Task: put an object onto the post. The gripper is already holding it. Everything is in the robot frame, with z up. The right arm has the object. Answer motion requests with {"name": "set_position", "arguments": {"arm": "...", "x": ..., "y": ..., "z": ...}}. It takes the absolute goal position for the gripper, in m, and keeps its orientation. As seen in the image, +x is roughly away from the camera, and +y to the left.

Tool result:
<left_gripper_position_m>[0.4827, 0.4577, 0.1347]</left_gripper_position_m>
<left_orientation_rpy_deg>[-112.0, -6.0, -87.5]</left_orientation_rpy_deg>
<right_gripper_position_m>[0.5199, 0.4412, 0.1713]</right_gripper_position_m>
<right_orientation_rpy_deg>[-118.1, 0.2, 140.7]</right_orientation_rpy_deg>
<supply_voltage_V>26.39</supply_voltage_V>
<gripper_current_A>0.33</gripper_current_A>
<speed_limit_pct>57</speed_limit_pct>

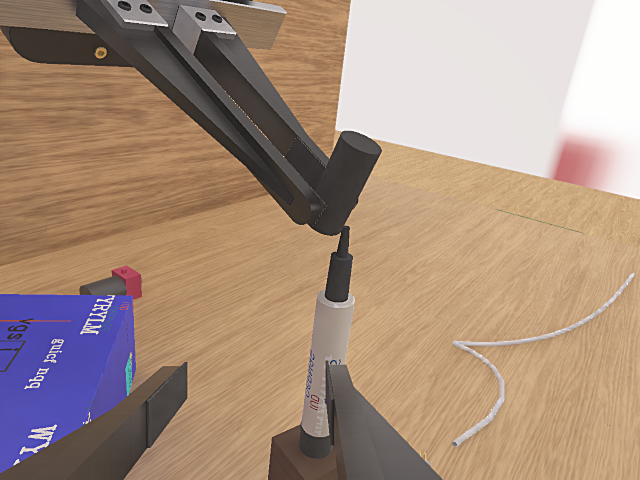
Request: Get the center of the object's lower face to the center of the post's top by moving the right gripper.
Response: {"name": "set_position", "arguments": {"arm": "right", "x": 0.5252, "y": 0.4332, "z": 0.1691}}
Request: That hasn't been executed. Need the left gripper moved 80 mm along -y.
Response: {"name": "set_position", "arguments": {"arm": "left", "x": 0.4827, "y": 0.3777, "z": 0.1347}}
